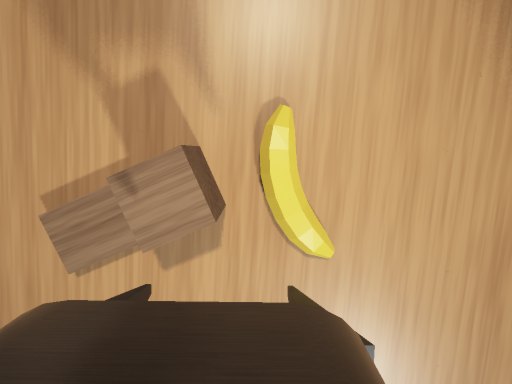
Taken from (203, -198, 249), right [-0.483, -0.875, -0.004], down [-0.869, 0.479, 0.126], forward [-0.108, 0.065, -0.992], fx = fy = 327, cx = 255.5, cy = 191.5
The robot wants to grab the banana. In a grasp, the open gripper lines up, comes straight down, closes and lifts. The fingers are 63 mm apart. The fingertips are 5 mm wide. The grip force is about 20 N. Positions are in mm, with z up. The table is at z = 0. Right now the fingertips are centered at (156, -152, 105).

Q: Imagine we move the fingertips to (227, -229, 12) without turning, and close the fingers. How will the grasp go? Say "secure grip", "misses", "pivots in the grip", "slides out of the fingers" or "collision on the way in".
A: misses

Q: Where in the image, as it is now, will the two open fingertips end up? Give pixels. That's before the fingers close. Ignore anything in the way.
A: (234, 98) and (324, 99)

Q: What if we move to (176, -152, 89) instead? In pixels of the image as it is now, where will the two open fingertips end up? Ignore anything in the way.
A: (140, 241) and (265, 242)

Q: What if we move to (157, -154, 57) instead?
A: (178, 252) and (282, 253)

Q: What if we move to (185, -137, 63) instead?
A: (126, 227) and (234, 228)

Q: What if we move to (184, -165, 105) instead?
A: (144, 221) and (283, 223)
